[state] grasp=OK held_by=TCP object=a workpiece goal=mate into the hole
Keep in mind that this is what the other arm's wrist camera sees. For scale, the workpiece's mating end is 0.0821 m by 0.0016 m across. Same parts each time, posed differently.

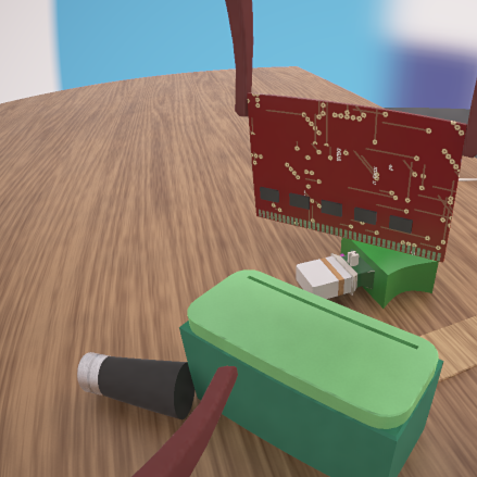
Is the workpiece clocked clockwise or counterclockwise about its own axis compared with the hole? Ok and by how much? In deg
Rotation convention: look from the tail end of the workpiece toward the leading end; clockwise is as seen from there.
8° counterclockwise

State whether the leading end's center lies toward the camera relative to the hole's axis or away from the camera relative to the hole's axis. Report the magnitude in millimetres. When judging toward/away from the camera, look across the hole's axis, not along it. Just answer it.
14.4 mm away

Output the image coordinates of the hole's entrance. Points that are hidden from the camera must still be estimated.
(325, 309)

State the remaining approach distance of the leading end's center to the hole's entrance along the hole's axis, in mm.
26.3 mm

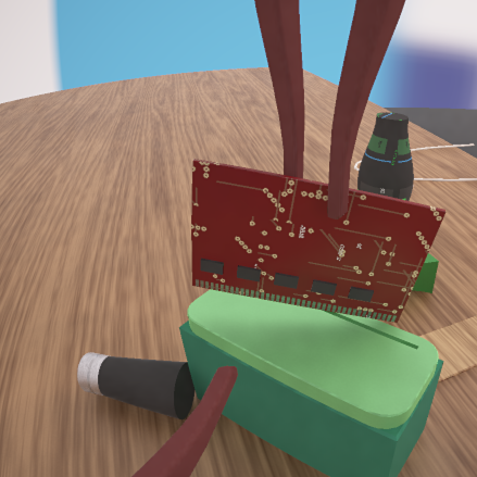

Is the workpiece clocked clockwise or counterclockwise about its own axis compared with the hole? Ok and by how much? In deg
30° counterclockwise

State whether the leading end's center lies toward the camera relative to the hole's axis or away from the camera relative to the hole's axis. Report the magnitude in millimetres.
5.3 mm toward

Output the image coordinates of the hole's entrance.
(325, 309)

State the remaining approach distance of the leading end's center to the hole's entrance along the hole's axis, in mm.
6.9 mm

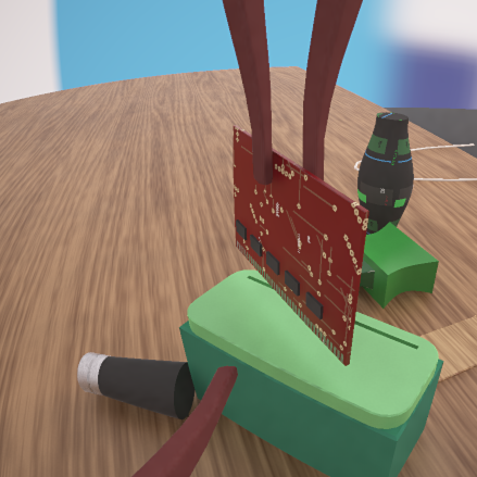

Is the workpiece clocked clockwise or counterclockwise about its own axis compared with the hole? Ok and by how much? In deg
23° clockwise

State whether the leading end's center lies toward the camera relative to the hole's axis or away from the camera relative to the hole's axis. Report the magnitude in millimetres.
7.5 mm toward

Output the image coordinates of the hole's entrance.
(325, 309)

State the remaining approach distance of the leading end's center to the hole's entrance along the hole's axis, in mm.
12.3 mm

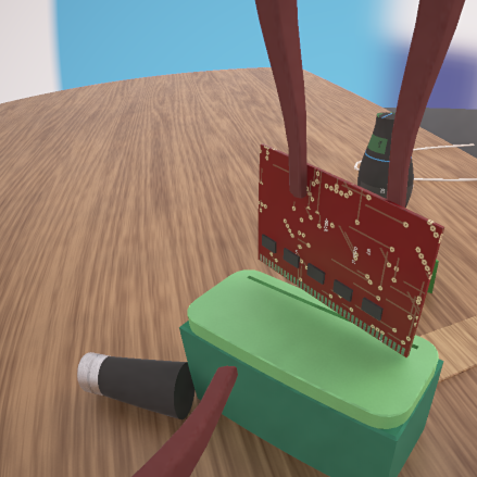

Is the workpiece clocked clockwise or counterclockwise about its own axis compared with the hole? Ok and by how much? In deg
11° clockwise

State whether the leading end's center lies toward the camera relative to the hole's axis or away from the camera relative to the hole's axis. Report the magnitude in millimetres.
0.1 mm away

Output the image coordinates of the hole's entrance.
(325, 309)

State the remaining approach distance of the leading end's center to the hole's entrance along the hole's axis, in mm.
3.2 mm

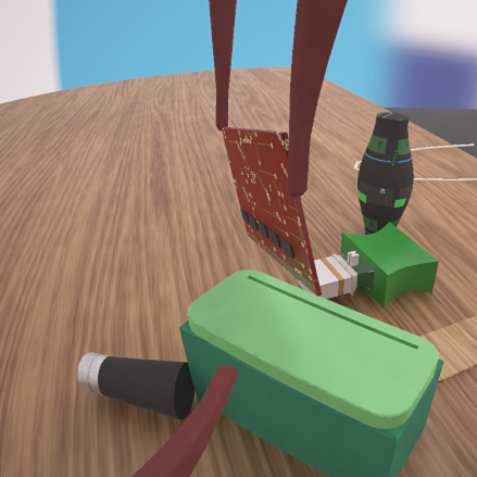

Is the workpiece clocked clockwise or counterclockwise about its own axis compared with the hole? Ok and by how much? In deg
30° clockwise

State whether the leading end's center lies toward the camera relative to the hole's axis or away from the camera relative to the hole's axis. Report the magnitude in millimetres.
14.0 mm away

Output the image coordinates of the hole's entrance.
(325, 309)

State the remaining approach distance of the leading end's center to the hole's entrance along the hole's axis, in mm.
15.0 mm

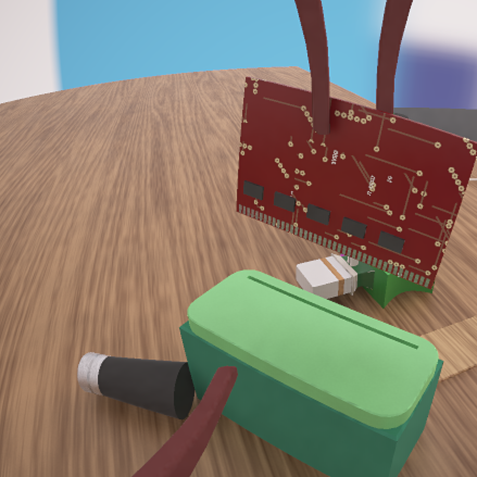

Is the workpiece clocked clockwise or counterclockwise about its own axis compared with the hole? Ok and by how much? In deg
6° counterclockwise

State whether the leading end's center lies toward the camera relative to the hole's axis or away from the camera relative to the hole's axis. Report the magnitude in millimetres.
0.0 mm

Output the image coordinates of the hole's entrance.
(325, 309)

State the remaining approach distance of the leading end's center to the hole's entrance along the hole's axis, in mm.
29.7 mm

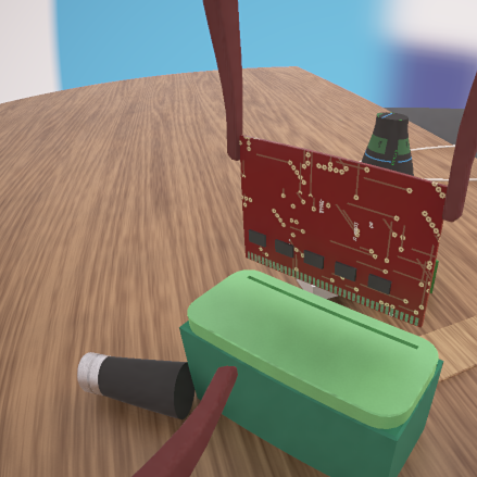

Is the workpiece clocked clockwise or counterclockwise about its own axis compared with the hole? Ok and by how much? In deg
0°

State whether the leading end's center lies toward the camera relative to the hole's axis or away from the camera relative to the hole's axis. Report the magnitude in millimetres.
0.0 mm

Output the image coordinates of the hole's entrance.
(325, 309)

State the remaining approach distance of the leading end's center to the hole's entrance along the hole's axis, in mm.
10.3 mm

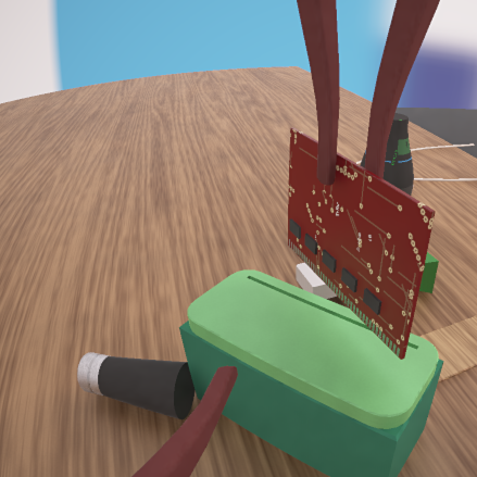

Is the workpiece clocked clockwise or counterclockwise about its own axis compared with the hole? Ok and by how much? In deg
27° clockwise

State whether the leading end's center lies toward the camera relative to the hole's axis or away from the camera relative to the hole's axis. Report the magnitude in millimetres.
2.4 mm toward

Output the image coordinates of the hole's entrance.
(325, 309)

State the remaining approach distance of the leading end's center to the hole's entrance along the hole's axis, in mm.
10.2 mm
